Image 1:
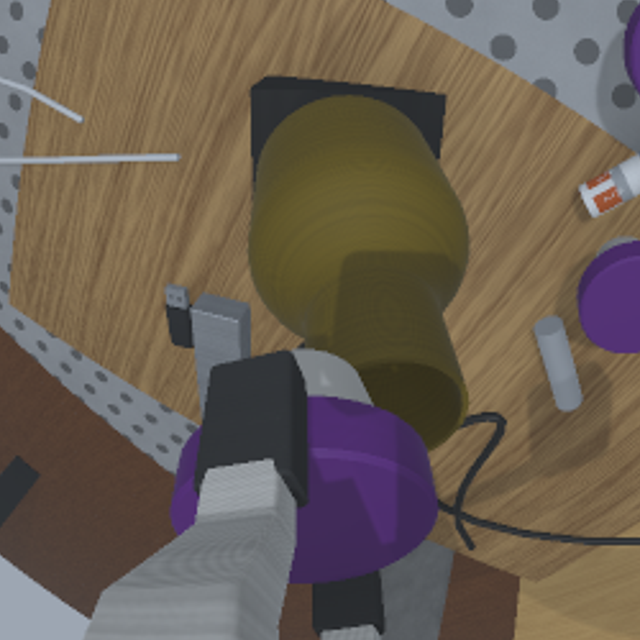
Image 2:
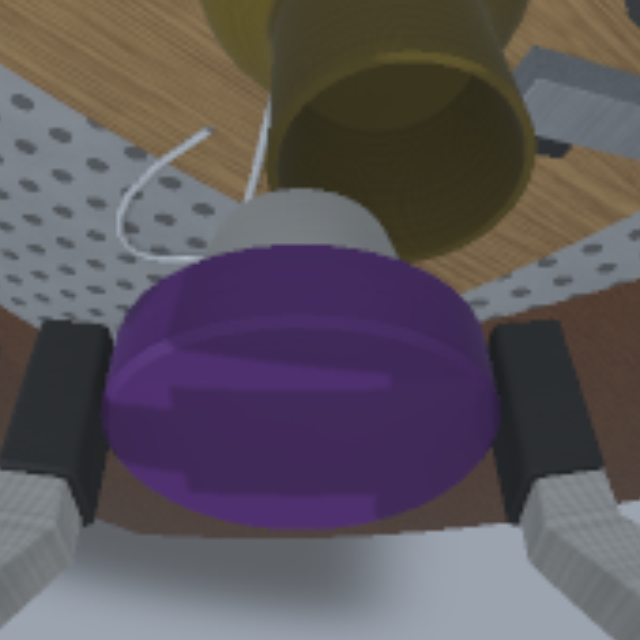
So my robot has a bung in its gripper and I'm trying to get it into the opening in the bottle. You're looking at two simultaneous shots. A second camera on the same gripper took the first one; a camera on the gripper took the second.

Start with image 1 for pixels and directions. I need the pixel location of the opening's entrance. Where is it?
(388,416)
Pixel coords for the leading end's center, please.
(302,393)
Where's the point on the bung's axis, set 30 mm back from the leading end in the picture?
(304,510)
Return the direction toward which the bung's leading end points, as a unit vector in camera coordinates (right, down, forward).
[0.02, -0.49, 0.87]
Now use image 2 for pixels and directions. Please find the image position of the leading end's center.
(300,254)
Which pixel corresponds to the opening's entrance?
(402,168)
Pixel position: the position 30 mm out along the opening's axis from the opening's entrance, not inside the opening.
(429,329)
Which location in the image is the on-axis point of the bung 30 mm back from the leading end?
(300,416)
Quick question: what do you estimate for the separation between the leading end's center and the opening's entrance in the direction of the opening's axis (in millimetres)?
0 mm
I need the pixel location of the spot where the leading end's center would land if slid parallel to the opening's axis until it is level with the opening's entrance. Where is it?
(300,253)
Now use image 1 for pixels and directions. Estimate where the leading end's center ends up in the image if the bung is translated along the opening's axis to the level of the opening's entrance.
(302,392)
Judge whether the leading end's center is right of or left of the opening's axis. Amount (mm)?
Left, 19 mm
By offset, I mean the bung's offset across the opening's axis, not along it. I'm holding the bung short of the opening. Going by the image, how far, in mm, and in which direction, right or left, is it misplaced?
19 mm, left
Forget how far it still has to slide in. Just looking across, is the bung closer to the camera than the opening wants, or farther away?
closer
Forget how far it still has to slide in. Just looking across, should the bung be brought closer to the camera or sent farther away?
farther away
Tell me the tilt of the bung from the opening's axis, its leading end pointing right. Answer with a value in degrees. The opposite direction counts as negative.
0
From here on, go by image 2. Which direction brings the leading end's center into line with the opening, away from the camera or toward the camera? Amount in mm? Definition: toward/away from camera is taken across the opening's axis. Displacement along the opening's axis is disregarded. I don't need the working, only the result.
Toward, 15 mm
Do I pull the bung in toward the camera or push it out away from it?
Pull it in toward the camera, 15 mm.
